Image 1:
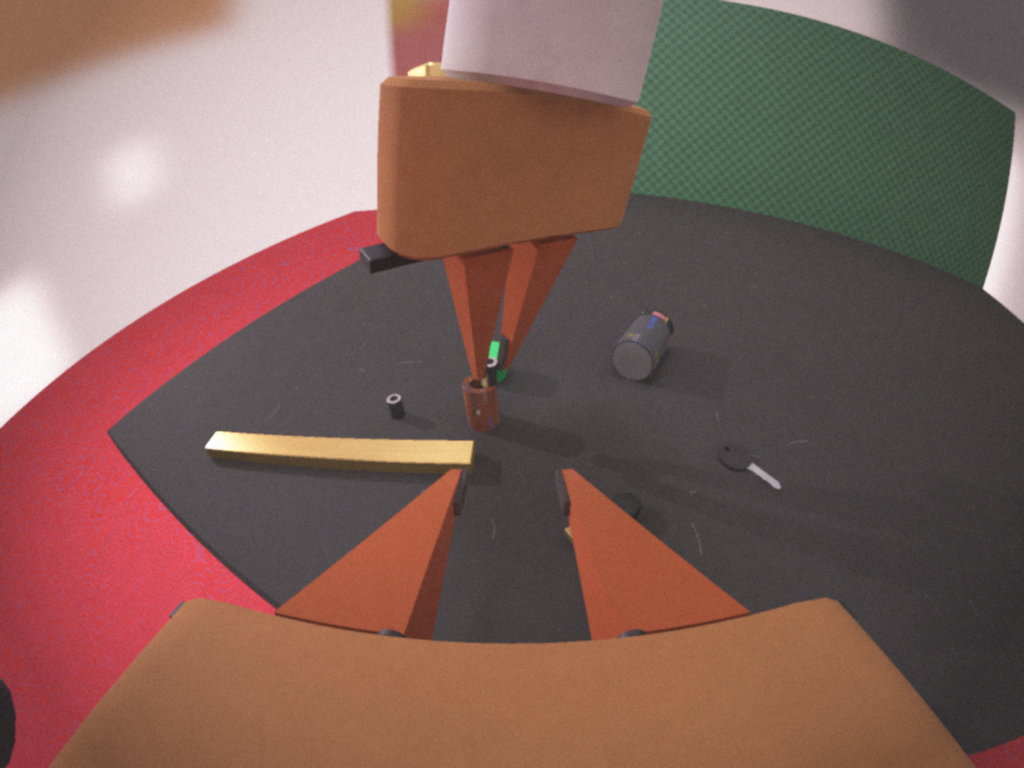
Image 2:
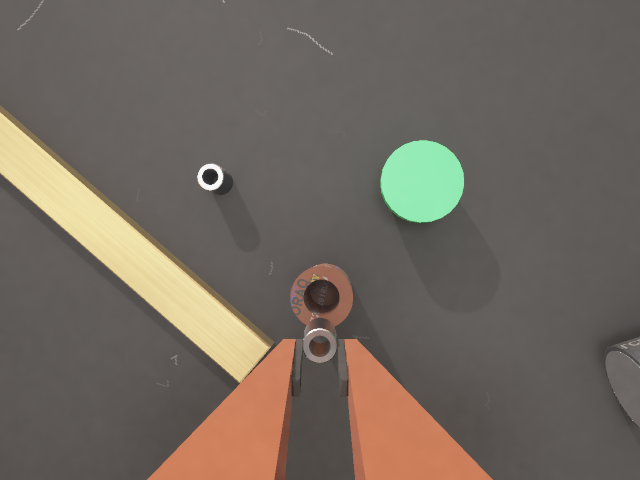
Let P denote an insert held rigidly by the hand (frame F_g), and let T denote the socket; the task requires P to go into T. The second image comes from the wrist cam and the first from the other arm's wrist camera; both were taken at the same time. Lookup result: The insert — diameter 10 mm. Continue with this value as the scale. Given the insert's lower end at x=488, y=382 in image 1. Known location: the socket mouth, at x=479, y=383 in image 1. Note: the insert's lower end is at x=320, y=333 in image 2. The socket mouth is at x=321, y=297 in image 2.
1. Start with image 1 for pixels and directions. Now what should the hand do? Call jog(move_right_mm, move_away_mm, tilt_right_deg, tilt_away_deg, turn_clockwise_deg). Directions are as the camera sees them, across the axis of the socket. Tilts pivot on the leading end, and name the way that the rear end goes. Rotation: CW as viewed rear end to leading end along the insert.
jog(-5.4, 9.0, -4, 2, 0)
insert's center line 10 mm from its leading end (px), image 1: x=488, y=367
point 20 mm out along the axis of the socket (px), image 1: x=476, y=354
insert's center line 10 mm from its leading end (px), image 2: x=320, y=342
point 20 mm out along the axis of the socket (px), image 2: x=317, y=304
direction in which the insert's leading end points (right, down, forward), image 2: [0.01, -0.05, 1.00]
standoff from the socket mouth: 6.4 mm
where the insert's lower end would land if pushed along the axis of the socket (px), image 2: x=321, y=330
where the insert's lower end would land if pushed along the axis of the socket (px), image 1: x=489, y=391
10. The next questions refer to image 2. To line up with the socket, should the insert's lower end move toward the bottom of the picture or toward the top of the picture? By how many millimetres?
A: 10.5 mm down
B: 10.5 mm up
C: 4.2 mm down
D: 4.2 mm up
B
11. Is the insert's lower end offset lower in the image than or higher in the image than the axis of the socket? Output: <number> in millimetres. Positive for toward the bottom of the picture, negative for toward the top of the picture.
+10.5
